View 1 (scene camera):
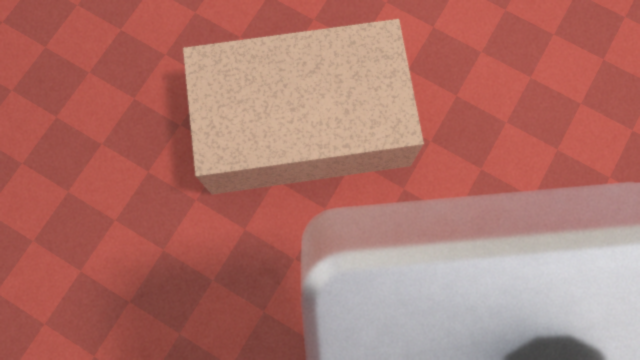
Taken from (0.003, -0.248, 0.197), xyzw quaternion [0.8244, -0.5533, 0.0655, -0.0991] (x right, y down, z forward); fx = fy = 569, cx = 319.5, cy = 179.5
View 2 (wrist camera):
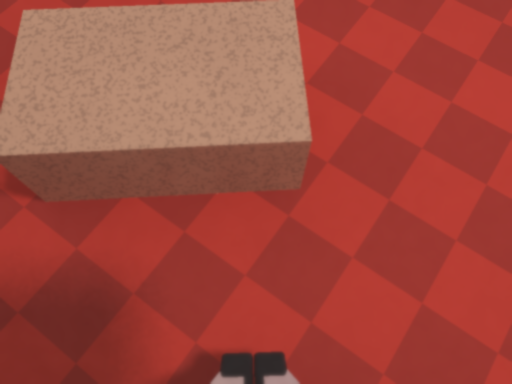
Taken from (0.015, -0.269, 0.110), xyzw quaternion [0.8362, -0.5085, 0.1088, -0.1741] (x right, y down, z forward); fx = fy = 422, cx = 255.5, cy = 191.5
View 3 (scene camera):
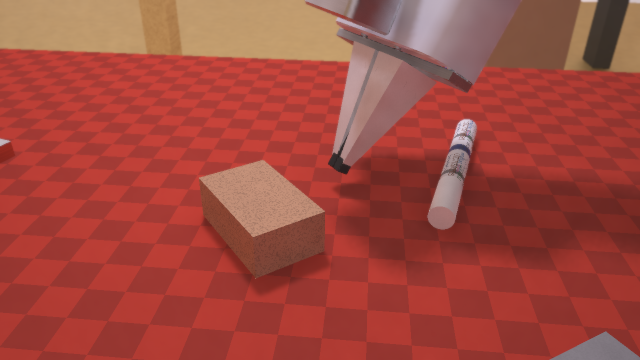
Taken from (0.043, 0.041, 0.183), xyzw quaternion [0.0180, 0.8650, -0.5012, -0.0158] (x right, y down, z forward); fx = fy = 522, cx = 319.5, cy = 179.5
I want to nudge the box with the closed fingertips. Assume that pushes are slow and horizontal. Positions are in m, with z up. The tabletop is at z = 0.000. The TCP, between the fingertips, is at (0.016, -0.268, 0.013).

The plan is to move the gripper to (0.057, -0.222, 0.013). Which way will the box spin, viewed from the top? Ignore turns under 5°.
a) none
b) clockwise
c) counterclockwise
a
